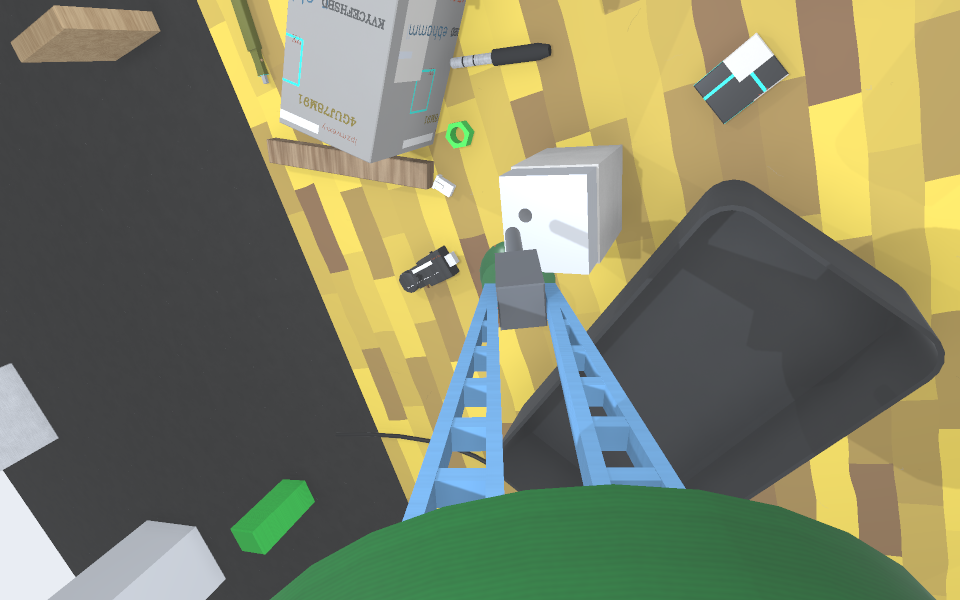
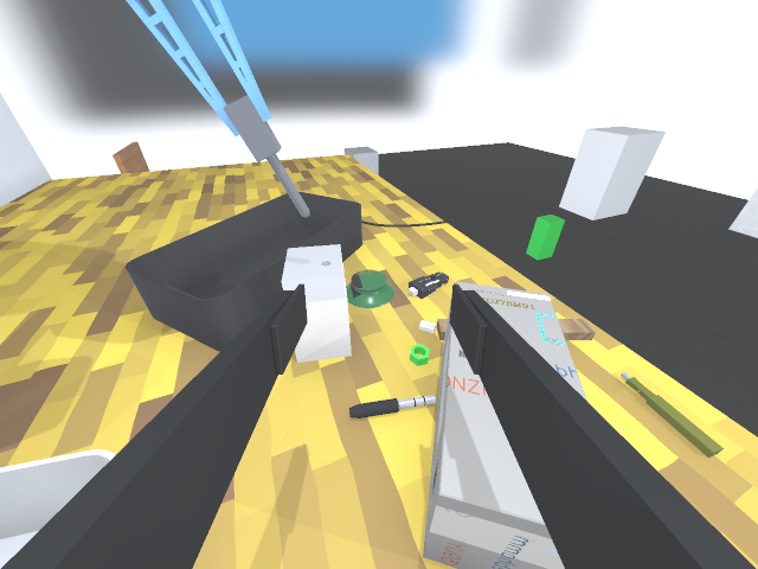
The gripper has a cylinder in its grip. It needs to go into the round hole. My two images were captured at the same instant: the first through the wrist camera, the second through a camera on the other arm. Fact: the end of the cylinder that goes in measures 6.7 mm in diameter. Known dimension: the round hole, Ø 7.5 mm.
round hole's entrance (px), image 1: x=525, y=215
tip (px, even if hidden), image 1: x=512, y=232
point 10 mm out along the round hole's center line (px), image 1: x=518, y=220
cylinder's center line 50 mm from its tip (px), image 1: x=517, y=275
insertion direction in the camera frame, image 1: [0.41, -0.39, 0.83]
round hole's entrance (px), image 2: x=326, y=263
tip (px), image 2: x=307, y=216
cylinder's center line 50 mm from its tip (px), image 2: x=265, y=147
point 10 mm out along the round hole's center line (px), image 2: x=324, y=252
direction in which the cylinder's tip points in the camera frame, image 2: [0.39, 0.75, 0.53]
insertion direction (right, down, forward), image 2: [0.00, 0.84, 0.55]
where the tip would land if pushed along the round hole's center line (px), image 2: x=314, y=266
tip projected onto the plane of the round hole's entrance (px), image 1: x=541, y=208
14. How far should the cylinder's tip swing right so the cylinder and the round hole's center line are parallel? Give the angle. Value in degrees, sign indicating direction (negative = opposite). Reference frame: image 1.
23
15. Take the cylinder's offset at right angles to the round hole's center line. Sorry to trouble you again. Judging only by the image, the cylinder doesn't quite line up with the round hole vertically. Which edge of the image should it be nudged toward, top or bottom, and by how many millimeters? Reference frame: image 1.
Bottom, 4.7 mm
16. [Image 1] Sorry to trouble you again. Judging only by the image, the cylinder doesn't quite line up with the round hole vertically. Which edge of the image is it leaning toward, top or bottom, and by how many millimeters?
Top, 4.7 mm
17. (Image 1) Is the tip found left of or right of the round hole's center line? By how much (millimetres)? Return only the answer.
right, 8.6 mm
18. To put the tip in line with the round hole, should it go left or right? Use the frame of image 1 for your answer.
left
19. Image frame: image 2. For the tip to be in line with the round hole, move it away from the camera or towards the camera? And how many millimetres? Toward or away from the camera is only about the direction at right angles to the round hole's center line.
away, 3.1 mm
